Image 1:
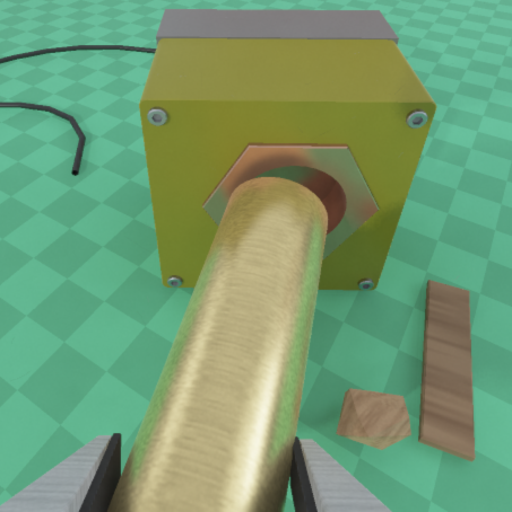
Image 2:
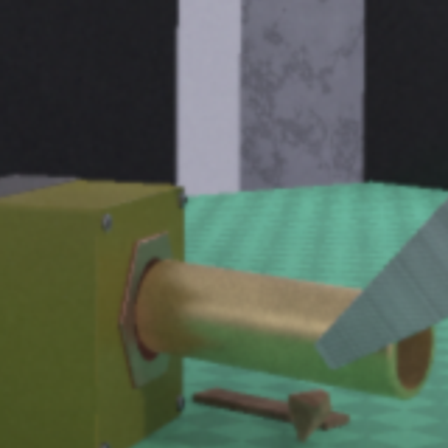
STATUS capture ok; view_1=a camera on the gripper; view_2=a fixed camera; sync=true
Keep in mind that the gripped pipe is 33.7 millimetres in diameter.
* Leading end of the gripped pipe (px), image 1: x=276, y=215
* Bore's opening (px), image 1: x=290, y=209
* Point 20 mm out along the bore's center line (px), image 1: x=296, y=252
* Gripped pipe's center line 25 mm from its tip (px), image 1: x=261, y=274
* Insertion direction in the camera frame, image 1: [0.02, -0.62, 0.78]
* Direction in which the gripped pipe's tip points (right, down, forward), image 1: [0.27, -0.62, 0.73]
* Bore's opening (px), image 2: x=152, y=309
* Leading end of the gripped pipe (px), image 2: x=162, y=305
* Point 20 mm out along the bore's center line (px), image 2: x=203, y=313
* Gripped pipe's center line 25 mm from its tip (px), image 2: x=219, y=315
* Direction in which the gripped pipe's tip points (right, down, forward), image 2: [-0.79, -0.05, 0.61]
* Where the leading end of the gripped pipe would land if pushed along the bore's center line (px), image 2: x=147, y=304
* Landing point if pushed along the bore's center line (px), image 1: x=275, y=203
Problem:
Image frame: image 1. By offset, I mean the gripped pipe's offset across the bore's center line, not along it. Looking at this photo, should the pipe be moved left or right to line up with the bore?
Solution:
It should be moved right.
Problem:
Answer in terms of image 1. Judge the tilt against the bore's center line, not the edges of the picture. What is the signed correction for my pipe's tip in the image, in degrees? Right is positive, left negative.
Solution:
-14.9°
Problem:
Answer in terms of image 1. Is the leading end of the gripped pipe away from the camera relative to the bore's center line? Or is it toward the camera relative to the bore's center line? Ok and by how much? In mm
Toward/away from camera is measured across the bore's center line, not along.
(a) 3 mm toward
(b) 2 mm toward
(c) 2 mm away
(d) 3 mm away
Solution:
a
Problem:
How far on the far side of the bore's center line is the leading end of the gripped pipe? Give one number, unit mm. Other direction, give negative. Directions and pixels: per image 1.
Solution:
-3
